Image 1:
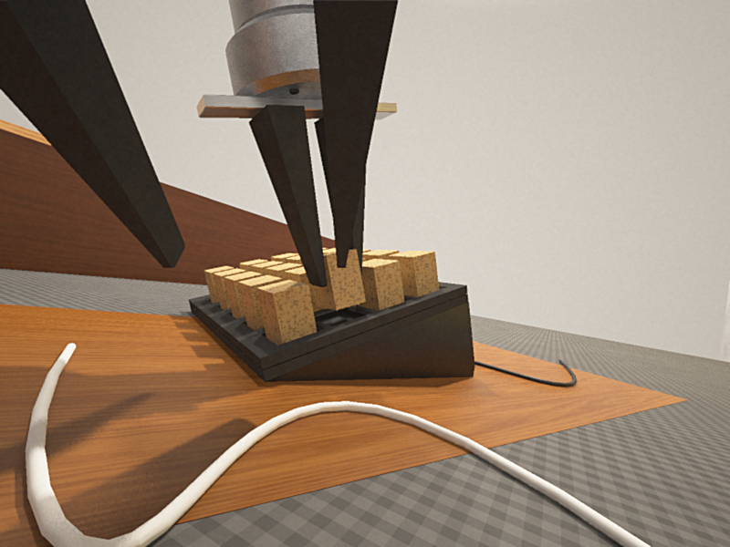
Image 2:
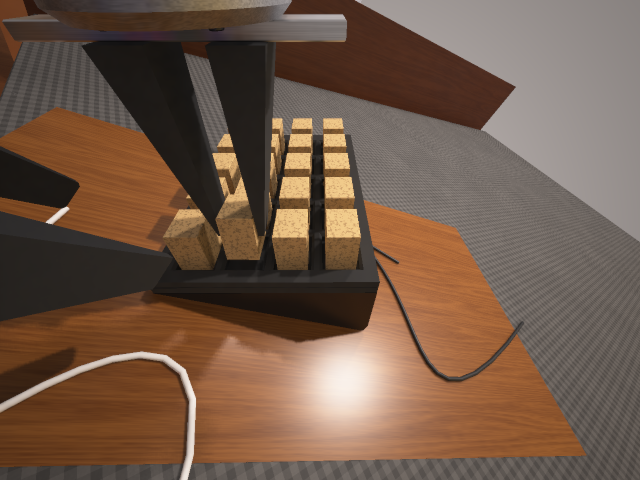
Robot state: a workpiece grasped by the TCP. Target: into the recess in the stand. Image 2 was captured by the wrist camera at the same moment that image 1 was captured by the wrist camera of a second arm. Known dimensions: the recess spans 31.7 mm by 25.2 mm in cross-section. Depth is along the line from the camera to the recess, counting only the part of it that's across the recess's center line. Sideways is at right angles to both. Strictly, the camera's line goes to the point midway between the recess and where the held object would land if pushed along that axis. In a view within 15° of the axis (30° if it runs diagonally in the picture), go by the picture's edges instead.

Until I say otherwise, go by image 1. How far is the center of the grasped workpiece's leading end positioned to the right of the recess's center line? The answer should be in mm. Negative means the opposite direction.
2

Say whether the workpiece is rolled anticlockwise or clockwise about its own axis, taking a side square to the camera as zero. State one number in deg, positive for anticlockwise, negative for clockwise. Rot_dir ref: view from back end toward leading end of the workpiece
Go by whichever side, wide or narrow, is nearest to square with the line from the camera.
28

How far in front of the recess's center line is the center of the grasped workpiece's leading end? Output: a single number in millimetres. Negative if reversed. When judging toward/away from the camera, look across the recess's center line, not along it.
0

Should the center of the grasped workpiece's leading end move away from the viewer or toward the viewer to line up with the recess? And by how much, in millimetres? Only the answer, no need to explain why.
0 mm

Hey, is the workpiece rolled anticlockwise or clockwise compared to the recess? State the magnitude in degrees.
0°

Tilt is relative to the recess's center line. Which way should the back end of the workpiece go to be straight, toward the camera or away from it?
Toward the camera, by 5°.

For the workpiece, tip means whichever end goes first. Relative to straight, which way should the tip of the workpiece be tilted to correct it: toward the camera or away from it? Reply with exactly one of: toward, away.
away
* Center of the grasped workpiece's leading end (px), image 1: (340, 304)
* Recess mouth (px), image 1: (338, 314)
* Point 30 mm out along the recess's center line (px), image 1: (330, 267)
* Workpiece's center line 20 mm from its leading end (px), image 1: (334, 273)
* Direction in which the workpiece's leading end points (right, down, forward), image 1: [0.17, 0.98, 0.09]
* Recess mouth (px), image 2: (247, 250)
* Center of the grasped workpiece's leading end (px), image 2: (247, 246)
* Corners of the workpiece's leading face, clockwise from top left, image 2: (237, 233), (266, 233), (259, 260), (227, 259)
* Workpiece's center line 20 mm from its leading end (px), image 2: (242, 222)
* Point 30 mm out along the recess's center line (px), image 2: (237, 217)
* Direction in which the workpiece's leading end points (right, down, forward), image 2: [-0.02, 0.76, 0.65]
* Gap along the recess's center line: 6 mm
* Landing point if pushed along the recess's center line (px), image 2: (249, 251)
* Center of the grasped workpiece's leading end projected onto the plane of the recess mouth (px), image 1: (341, 313)

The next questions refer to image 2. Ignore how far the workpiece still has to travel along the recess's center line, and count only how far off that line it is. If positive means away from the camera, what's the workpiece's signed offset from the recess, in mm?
-2 mm
